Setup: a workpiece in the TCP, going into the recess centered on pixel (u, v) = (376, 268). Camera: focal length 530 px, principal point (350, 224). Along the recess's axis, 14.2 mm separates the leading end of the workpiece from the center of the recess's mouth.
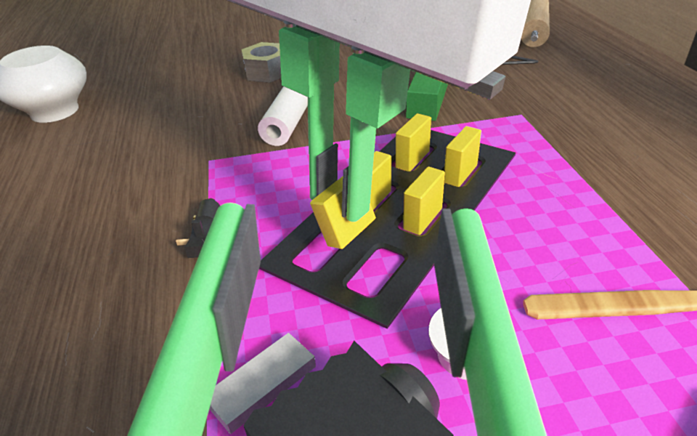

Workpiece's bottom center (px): (352, 232)
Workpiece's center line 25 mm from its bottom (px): (336, 191)
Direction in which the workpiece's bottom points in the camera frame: [0.32, 0.83, 0.45]
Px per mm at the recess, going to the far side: 1.3
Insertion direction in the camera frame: [0.05, 0.77, 0.64]
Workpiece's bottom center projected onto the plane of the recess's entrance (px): (353, 252)
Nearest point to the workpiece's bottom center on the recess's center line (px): (375, 248)
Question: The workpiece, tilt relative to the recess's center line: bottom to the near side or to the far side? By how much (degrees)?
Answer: Near side, 11 degrees
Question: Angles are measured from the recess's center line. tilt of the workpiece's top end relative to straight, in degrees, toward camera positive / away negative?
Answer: -11°
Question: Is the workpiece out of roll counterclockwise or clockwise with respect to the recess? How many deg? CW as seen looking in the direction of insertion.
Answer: Clockwise, 5 degrees
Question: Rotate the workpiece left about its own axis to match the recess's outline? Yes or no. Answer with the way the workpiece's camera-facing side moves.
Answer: No
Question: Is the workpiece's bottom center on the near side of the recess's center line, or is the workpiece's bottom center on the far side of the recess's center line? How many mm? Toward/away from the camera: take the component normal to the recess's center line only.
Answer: Far side, 13.2 mm
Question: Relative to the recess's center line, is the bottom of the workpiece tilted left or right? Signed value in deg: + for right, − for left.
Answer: +16
